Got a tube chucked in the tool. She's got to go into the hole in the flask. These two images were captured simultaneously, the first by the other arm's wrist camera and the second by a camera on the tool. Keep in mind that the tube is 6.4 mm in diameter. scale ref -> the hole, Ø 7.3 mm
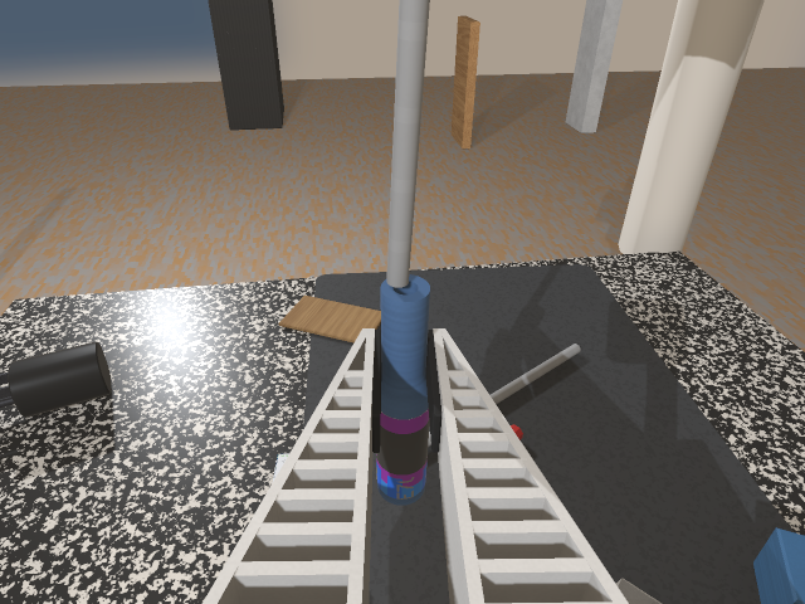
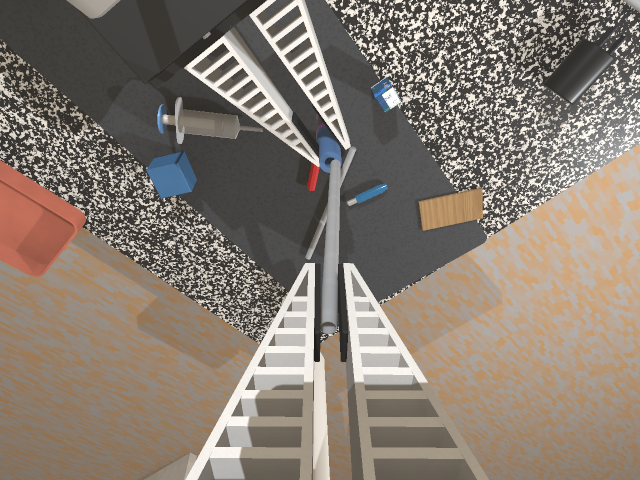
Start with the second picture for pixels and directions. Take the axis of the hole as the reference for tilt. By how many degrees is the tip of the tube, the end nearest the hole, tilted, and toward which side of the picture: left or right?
3° to the right

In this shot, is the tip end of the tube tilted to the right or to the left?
It's tilted to the right.

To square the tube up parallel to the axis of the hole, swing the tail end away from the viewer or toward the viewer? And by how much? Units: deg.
0 degrees

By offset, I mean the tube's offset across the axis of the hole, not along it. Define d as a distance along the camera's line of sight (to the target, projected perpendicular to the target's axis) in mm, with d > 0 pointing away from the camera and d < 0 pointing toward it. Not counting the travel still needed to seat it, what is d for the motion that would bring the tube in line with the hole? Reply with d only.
-1

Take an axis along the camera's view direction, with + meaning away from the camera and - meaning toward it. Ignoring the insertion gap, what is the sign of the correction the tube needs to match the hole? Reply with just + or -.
-
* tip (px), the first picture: x=397, y=281
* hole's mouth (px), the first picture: x=405, y=287
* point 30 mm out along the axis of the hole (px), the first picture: x=407, y=189
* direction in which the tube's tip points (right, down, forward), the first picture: [-0.05, 0.80, 0.60]
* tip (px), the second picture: x=335, y=164
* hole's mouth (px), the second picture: x=330, y=162
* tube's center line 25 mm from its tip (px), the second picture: x=334, y=181
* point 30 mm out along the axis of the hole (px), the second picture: x=331, y=184
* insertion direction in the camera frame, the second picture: [0.00, -0.56, 0.83]
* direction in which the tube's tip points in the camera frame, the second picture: [0.05, -0.55, 0.83]
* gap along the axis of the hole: 1 mm
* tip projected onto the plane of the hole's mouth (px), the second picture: x=335, y=163
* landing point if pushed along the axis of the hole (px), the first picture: x=397, y=282
